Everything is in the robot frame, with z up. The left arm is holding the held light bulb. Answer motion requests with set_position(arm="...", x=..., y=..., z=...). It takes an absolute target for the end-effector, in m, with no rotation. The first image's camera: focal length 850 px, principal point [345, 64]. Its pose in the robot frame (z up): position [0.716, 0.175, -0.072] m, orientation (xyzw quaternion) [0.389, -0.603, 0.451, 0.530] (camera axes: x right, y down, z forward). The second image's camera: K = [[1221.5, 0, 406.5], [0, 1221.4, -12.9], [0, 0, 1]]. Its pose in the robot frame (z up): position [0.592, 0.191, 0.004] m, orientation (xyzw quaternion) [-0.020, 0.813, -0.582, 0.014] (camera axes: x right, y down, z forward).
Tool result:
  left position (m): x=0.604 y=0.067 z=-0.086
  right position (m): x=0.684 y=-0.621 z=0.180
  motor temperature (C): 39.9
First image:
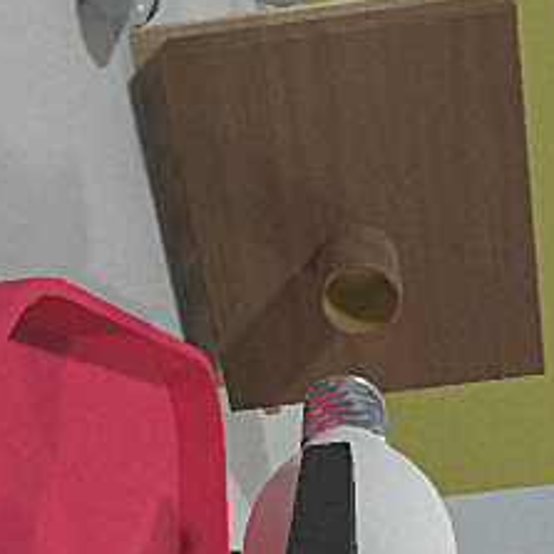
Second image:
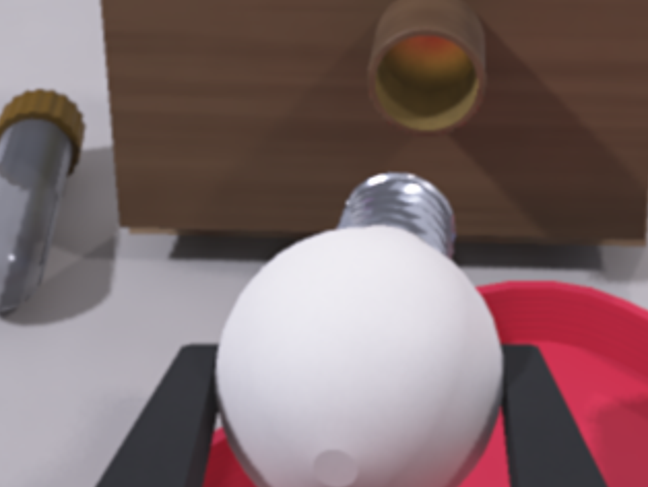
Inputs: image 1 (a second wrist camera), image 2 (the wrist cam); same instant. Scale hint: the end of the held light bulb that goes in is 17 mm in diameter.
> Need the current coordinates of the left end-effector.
x=0.604 y=0.067 z=-0.086

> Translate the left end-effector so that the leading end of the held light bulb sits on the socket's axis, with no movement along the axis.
set_position(arm="left", x=0.601, y=0.067, z=-0.082)
